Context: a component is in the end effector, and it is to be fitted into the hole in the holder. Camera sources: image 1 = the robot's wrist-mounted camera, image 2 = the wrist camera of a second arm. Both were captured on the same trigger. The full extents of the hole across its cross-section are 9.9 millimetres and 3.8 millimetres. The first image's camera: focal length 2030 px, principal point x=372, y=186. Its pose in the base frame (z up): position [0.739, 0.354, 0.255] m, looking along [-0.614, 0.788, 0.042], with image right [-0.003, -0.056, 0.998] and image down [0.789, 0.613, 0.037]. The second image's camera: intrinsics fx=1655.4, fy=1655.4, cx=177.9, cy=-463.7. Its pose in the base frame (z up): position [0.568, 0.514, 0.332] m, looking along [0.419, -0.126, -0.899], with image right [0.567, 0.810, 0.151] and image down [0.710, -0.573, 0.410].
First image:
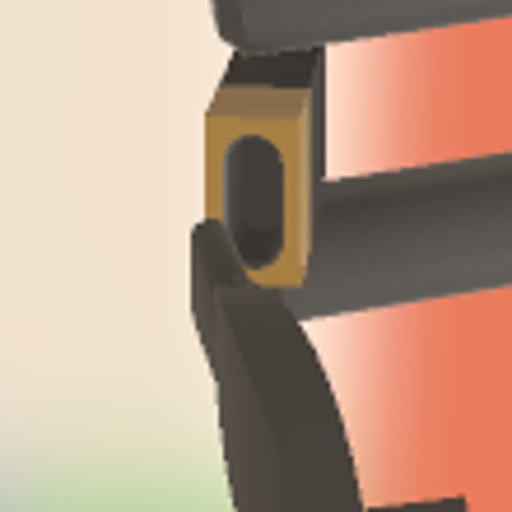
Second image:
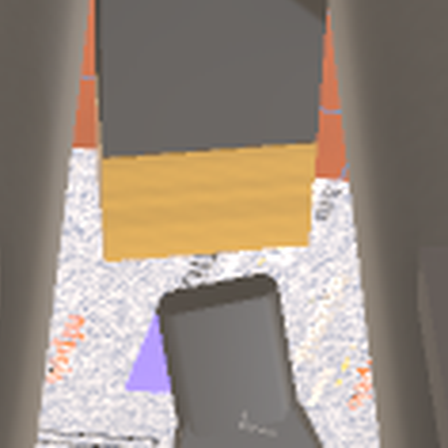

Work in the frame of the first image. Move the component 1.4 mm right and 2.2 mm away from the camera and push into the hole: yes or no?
No. That move goes the wrong way. Tilt the component's rear end 18° left and 3° towards the camera, pivoting on its tip. Shift the component 1.4 mm right and 2.2 mm towards the camera. Then slide it straight in.

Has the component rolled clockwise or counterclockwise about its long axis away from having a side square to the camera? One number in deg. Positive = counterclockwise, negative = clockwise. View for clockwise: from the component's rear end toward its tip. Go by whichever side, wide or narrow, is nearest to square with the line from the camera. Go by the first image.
-18
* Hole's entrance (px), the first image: x=253, y=202
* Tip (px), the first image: x=209, y=272
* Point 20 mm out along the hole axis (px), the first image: x=224, y=292
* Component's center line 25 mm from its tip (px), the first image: x=283, y=461
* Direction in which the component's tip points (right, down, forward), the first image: [-0.25, -0.41, 0.88]
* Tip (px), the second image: x=216, y=293
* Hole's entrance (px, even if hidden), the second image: x=200, y=207
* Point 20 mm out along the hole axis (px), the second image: x=194, y=398
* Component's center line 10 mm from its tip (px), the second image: x=238, y=413
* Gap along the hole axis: 11.5 mm
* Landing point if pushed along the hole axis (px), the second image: x=221, y=180
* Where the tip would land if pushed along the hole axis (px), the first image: x=226, y=222

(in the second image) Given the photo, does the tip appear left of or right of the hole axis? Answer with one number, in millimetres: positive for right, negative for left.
+1.3

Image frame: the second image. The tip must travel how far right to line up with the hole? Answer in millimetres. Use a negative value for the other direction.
-1.3
